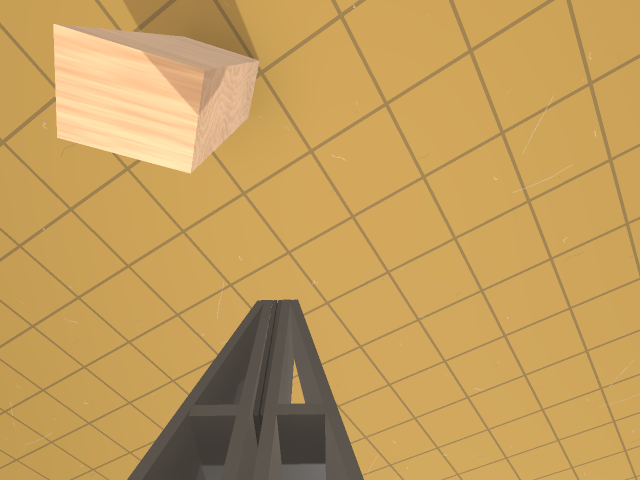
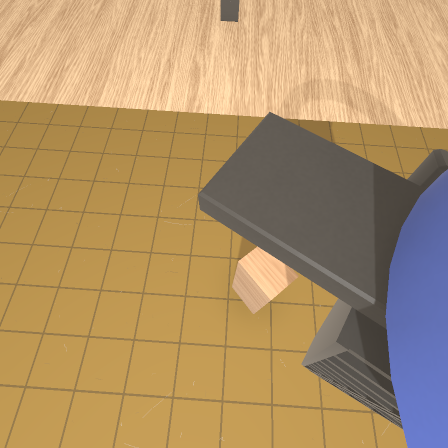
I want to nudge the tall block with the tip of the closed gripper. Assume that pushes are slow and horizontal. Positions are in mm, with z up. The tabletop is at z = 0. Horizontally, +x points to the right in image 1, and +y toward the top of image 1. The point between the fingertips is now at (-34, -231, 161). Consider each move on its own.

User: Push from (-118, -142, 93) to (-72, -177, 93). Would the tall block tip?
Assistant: Yes

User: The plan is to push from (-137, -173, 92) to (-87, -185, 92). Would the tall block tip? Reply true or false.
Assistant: true

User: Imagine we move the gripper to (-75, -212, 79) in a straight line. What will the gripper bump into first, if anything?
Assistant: The tall block

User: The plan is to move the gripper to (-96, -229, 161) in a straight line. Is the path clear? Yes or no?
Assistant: Yes

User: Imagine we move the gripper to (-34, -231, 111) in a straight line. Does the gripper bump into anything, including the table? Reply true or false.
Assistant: false
